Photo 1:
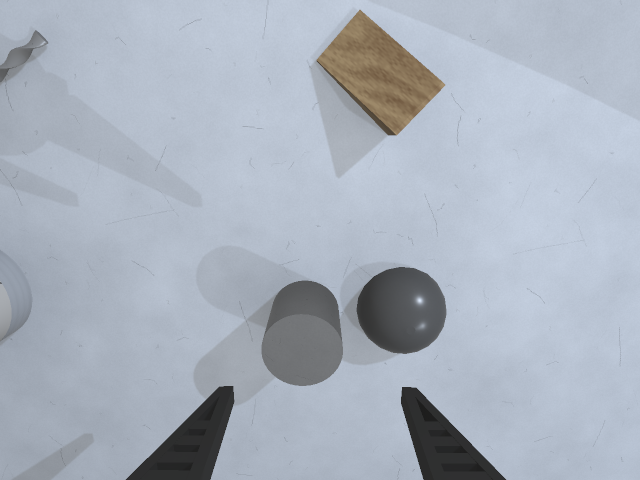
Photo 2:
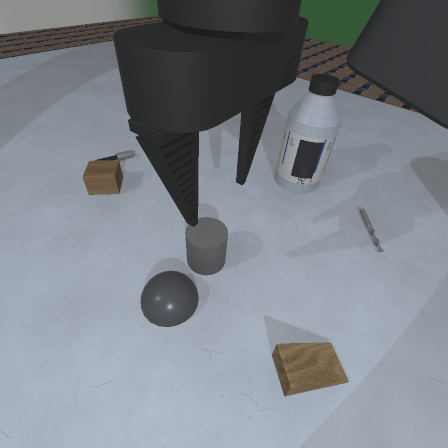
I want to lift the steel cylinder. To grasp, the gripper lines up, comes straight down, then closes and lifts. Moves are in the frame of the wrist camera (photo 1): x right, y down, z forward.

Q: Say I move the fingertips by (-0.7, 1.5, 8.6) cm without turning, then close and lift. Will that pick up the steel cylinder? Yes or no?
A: No

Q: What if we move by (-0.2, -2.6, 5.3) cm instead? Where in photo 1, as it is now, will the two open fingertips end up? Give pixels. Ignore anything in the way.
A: (255, 292) and (372, 293)

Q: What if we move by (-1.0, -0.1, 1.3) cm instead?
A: (216, 377) and (367, 377)

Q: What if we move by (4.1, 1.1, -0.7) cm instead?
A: (358, 439) and (536, 440)

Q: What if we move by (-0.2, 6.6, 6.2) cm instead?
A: (258, 472) and (369, 472)

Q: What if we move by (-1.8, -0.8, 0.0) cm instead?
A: (179, 371) and (347, 372)

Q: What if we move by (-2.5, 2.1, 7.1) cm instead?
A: (219, 375) and (325, 376)

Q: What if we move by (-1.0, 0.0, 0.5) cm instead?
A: (207, 387) and (367, 388)

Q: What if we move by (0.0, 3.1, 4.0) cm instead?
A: (255, 425) and (381, 426)
